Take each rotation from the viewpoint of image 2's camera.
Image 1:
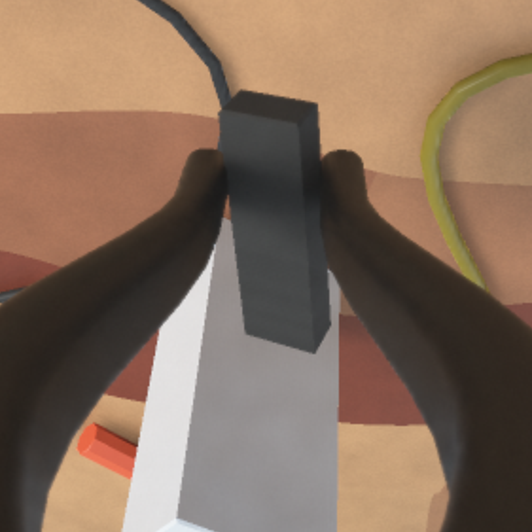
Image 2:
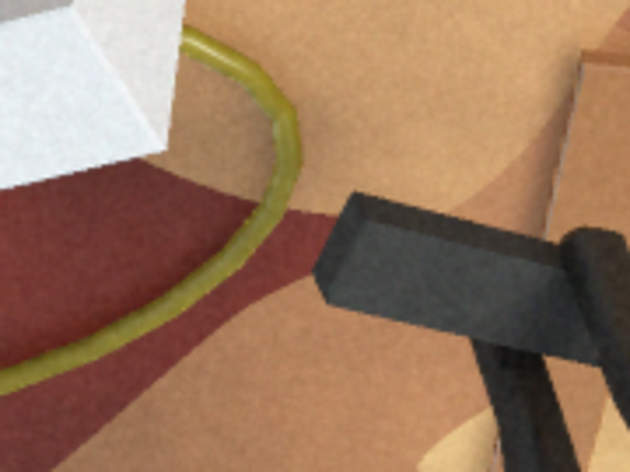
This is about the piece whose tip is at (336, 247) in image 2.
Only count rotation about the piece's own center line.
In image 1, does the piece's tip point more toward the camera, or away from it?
Away

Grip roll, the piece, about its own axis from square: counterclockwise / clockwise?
Counterclockwise

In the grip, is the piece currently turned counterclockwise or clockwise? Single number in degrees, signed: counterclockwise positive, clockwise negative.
23
